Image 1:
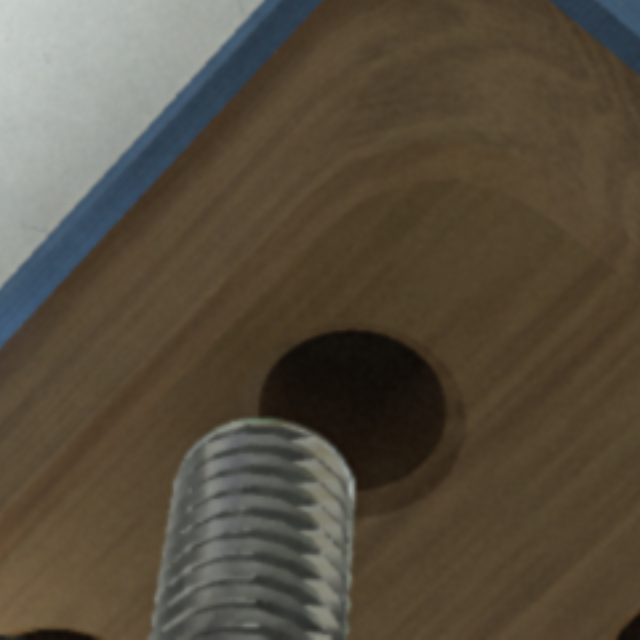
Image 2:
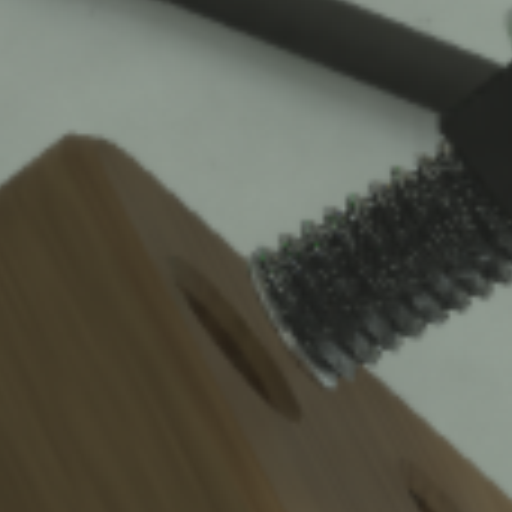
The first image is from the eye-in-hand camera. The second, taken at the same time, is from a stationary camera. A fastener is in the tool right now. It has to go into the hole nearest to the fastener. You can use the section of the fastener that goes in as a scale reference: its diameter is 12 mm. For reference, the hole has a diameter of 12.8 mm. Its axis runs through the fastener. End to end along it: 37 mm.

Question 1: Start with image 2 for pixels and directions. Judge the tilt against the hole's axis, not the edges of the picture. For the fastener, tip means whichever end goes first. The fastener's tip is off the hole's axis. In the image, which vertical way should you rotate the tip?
Down

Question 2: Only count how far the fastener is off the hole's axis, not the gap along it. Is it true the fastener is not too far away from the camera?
Yes

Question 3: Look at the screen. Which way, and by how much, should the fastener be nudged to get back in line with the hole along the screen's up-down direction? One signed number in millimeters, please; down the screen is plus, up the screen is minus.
-1.4 mm
